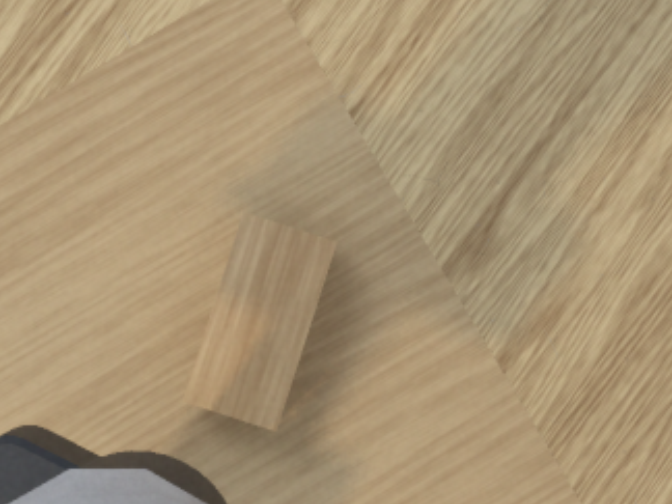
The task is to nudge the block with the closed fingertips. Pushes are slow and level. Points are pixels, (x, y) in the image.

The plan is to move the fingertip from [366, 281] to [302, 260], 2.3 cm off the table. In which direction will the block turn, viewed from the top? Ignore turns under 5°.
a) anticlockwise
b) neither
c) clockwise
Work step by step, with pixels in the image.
In the image, it goes mostly left.
The center of mass is at [260, 320].
The push's line passes above the center of mass.
Pushing left, above the center of mass, turns it counterclockwise.
Answer: a
